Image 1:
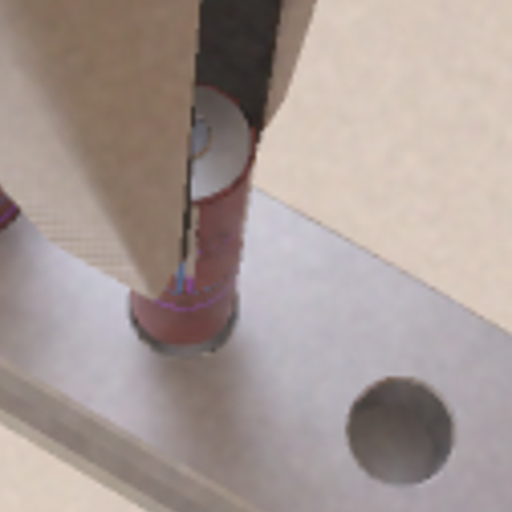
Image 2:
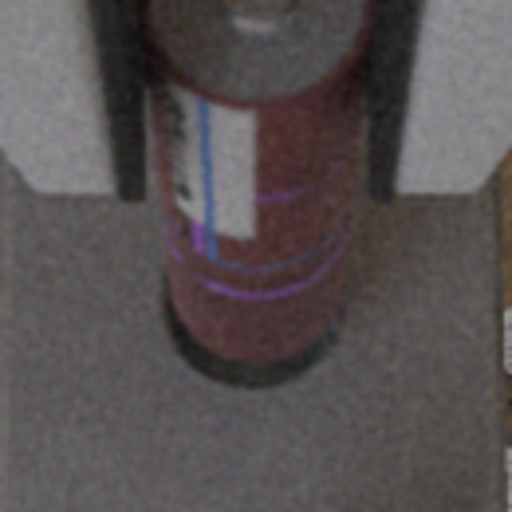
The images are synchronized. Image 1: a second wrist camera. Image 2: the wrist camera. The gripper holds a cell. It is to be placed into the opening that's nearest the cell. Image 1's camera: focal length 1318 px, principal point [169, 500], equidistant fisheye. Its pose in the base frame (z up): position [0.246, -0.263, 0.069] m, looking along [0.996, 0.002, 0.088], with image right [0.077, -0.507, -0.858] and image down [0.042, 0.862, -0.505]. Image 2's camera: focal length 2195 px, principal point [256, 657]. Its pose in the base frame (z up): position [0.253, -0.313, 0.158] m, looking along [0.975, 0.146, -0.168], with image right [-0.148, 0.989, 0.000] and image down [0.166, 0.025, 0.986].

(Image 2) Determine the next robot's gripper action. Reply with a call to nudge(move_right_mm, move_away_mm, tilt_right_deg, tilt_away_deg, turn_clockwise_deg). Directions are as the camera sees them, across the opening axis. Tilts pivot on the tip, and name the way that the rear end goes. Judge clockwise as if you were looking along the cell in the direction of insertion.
nudge(-0.3, 0.0, 0, 0, 0)
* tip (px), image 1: [182, 296]
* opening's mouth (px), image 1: [183, 304]
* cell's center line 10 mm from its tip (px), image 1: [183, 272]
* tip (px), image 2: [256, 280]
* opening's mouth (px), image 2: [253, 297]
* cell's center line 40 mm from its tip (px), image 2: [256, 70]
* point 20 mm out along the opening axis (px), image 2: [254, 210]
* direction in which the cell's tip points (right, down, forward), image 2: [0.00, 0.17, 0.99]
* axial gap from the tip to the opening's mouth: 4.3 mm
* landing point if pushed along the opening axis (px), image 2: [256, 298]
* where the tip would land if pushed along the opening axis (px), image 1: [182, 306]
